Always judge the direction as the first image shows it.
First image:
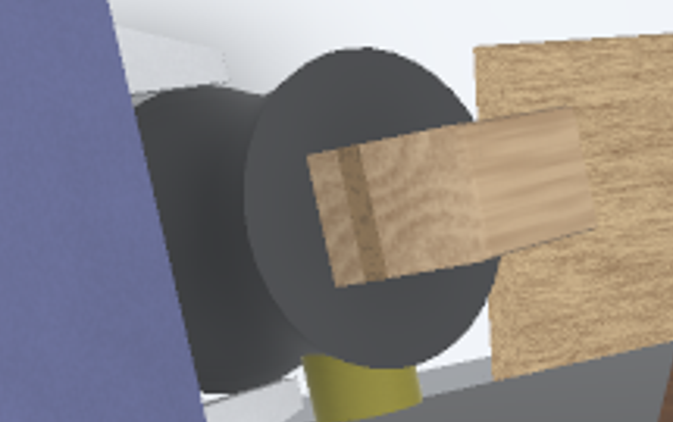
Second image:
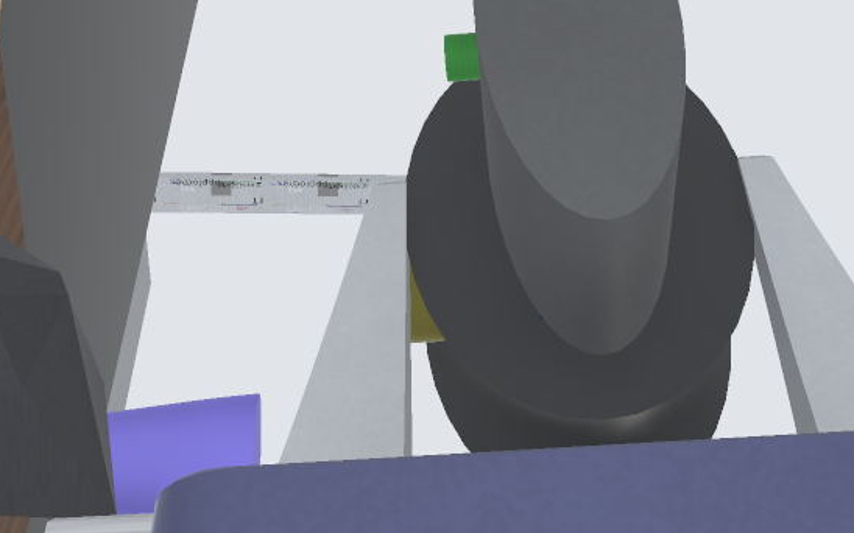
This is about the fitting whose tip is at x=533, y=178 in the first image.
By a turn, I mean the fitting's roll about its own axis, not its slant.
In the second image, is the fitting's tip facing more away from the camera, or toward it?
Away
